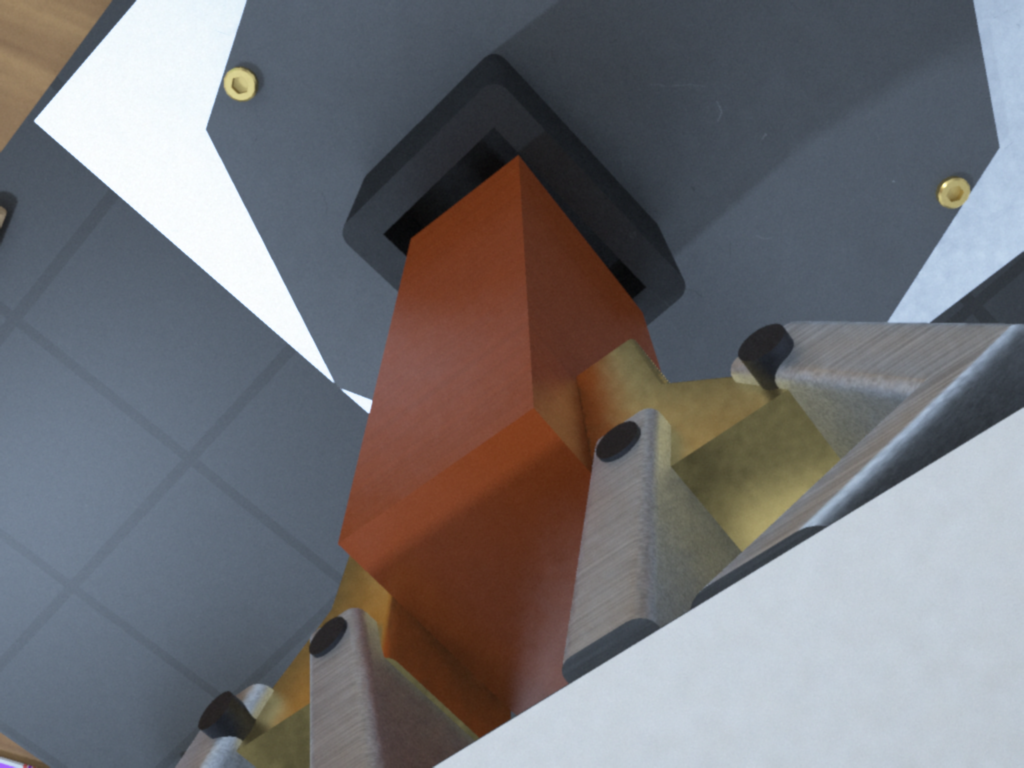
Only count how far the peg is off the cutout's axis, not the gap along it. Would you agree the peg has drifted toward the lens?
No
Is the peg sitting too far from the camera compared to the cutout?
Yes
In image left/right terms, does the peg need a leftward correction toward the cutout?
Yes
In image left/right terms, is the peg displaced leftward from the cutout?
No
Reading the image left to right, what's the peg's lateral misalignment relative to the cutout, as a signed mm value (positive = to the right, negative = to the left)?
+2 mm
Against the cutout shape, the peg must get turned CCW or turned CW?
CCW
